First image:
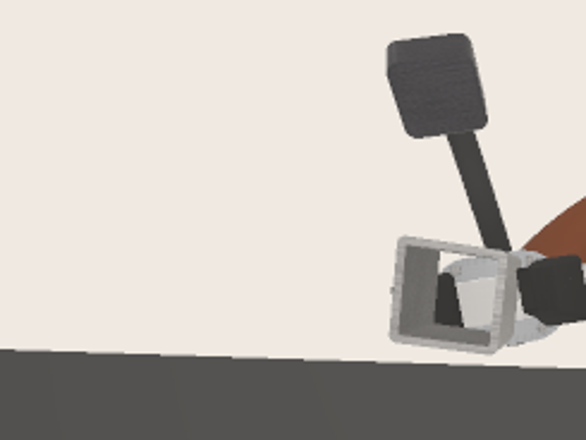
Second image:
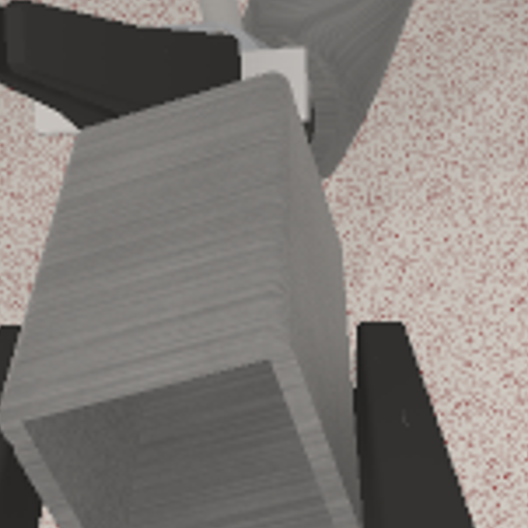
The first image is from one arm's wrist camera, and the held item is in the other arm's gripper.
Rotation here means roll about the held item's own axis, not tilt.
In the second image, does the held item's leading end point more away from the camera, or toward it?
Away

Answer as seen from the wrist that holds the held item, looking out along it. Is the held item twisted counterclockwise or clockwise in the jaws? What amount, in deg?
Counterclockwise, 17°

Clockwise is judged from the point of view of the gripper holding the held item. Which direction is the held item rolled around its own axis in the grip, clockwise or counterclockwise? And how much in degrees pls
Counterclockwise, 17°

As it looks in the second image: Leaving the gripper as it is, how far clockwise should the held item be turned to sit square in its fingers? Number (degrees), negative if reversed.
17

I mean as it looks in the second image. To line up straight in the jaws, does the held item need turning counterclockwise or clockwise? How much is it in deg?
Clockwise, 17°

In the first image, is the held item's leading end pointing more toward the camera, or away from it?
Toward
